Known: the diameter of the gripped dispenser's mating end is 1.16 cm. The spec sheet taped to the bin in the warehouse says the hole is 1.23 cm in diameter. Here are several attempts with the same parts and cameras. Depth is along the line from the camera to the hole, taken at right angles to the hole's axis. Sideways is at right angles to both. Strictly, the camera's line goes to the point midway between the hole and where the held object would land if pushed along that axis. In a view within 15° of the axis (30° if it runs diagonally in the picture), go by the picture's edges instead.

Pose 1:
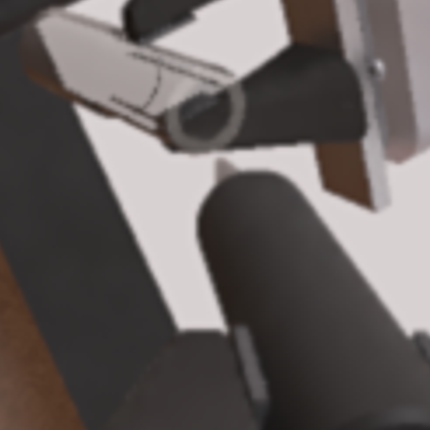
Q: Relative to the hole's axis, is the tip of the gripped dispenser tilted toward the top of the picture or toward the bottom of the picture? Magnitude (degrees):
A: Up, 9°
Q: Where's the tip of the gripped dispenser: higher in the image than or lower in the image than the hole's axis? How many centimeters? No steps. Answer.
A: Lower, 0.8 cm
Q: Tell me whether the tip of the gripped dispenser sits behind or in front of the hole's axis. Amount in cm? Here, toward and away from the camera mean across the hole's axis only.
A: Behind, 0.3 cm
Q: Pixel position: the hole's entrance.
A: (205, 111)
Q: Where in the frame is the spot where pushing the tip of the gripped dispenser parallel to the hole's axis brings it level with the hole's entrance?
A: (200, 152)

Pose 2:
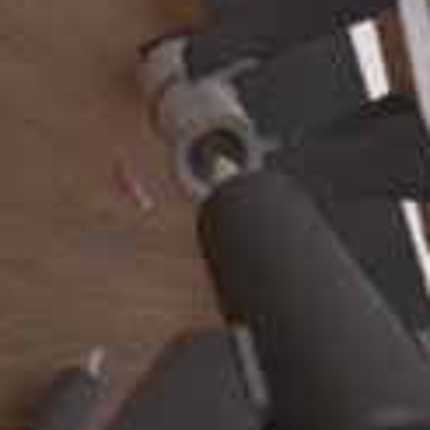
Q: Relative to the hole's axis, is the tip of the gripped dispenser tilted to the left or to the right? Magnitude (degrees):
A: 0°
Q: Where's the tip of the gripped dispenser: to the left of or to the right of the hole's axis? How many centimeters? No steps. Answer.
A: 0.0 cm
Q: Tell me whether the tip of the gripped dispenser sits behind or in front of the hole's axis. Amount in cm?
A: 0.0 cm
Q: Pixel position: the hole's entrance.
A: (217, 157)
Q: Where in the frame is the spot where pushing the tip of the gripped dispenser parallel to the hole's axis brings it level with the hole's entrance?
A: (217, 157)

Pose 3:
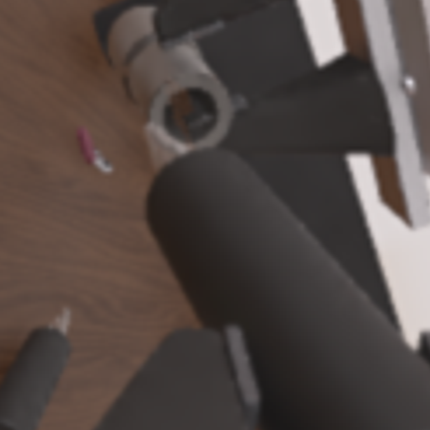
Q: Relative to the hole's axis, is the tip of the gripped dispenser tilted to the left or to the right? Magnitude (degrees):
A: Left, 3°
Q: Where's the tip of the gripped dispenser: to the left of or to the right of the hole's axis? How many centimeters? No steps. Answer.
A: Left, 0.9 cm
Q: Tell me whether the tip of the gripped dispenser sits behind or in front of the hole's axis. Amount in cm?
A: In front, 0.8 cm
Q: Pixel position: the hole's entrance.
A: (190, 115)
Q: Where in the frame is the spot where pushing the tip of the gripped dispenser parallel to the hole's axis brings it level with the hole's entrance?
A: (137, 104)

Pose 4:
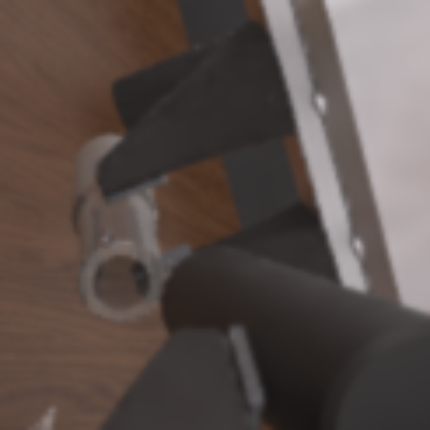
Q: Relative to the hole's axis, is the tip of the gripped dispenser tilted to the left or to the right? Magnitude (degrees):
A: Left, 8°
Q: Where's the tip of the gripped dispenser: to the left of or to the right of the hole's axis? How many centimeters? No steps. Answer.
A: Right, 1.0 cm
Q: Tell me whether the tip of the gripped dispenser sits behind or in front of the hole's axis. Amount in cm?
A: In front, 0.1 cm
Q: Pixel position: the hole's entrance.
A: (121, 282)
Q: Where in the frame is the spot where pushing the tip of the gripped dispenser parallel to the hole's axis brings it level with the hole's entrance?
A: (169, 270)

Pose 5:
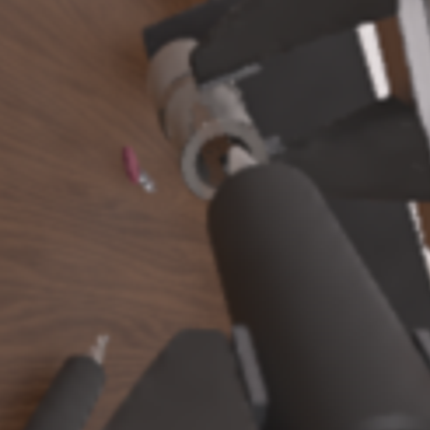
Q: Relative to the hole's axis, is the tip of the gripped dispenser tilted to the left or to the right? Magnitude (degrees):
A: Right, 1°
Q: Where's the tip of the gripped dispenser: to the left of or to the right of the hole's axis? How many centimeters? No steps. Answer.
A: Right, 0.3 cm
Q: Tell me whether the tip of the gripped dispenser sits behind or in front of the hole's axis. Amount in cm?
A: In front, 0.5 cm
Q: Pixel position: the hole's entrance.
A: (223, 162)
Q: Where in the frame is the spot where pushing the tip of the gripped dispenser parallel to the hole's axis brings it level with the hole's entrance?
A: (227, 136)

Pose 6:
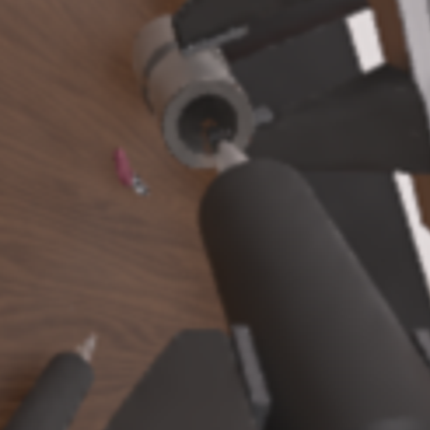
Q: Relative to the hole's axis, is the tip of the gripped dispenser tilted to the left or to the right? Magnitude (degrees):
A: Right, 1°
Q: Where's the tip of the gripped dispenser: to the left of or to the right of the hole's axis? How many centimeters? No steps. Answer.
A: Right, 0.1 cm
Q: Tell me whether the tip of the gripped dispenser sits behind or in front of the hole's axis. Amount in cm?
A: Behind, 0.5 cm
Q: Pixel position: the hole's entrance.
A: (207, 124)
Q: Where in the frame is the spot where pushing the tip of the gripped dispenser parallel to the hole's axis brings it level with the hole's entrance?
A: (221, 142)

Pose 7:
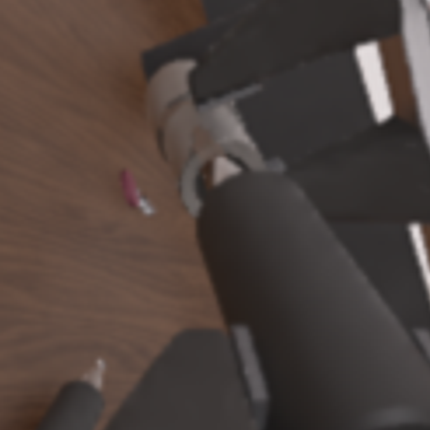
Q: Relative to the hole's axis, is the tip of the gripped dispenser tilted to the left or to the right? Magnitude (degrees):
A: 0°
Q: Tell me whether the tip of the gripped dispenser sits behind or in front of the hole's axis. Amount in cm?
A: In front, 0.6 cm
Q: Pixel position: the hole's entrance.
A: (223, 184)
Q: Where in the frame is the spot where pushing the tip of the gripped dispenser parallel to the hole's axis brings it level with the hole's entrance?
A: (218, 157)

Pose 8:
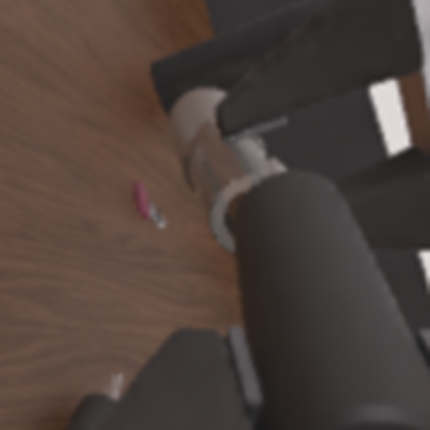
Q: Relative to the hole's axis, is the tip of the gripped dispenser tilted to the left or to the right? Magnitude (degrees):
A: Right, 5°
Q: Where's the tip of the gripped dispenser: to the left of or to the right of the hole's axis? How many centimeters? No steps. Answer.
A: Right, 0.9 cm
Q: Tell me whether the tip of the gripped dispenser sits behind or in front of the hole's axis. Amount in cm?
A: In front, 1.1 cm
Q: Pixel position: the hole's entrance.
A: (252, 216)
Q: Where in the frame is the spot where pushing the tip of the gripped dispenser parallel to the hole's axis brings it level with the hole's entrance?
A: (263, 151)
